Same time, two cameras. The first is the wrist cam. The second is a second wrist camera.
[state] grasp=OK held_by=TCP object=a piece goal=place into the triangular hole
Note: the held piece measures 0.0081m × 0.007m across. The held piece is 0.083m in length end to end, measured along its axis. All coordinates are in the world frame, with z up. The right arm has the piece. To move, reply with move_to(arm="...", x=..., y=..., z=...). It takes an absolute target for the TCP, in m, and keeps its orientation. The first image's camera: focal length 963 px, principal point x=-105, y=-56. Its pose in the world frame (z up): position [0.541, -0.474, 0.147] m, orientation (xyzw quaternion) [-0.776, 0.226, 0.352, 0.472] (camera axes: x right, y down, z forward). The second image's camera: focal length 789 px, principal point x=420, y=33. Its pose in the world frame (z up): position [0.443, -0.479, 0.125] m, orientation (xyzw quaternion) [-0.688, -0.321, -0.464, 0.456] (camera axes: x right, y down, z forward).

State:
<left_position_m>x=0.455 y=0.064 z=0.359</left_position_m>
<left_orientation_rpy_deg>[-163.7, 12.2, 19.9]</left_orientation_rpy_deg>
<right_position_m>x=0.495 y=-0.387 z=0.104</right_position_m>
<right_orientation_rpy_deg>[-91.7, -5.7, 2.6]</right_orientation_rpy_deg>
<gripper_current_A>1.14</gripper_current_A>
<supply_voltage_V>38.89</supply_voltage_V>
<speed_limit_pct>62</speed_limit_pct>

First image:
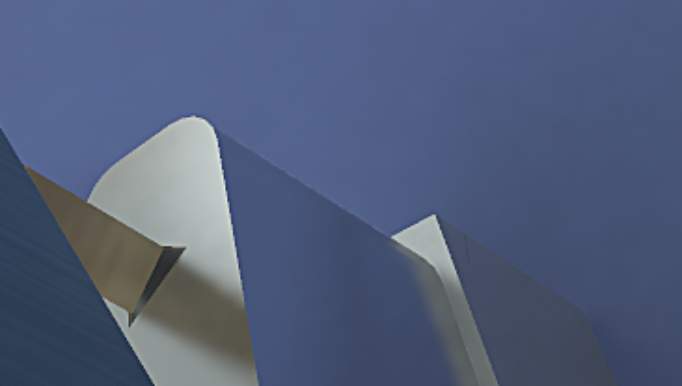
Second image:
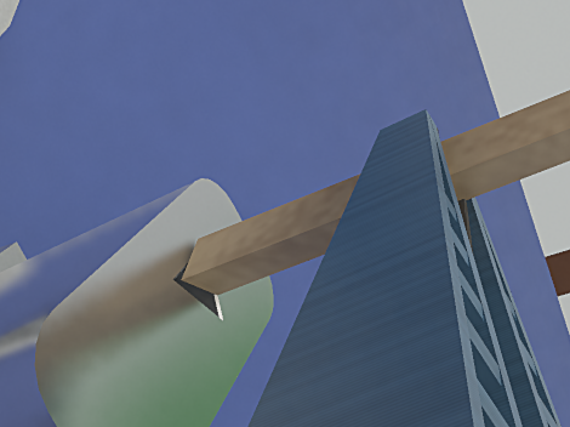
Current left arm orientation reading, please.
[-163.7, 12.2, 19.9]

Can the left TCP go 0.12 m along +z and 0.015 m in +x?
move_to(arm="left", x=0.470, y=0.064, z=0.479)

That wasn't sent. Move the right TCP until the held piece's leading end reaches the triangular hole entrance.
move_to(arm="right", x=0.496, y=-0.388, z=0.104)
